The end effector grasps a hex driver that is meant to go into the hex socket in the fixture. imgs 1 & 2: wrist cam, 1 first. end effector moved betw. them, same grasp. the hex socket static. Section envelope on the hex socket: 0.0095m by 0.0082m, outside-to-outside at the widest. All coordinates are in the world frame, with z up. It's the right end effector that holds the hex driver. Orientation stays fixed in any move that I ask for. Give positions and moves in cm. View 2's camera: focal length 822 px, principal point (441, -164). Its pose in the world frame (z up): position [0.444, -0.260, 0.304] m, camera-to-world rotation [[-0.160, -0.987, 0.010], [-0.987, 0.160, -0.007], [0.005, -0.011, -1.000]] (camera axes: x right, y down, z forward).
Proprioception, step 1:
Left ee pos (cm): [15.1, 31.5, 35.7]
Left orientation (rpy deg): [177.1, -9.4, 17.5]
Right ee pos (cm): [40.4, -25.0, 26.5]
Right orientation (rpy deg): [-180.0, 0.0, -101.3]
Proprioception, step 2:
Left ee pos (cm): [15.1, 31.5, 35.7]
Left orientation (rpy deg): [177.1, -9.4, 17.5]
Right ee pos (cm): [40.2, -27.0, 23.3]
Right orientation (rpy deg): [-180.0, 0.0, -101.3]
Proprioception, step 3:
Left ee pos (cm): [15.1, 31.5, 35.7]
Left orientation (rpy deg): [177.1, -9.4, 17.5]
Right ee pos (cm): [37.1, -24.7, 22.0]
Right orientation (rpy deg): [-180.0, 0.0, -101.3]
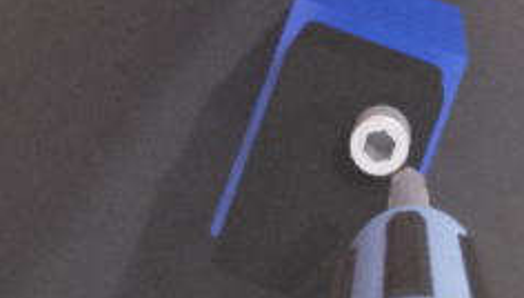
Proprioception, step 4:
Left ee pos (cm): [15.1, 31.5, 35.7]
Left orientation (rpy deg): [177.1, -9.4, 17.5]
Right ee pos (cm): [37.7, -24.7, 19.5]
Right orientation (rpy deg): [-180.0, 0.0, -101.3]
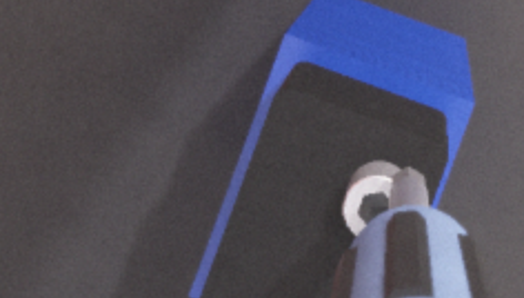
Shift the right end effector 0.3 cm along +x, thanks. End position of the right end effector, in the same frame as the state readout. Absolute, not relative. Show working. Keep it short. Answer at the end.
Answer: Now at [37.7, -24.7, 19.5]
Move by [0.3, 0.0, 0.0]
x: 37.7 + 0.3 = 38.0
y: -24.7 + 0.0 = -24.7
z: 19.5 + 0.0 = 19.5
=> [38.0, -24.7, 19.5]
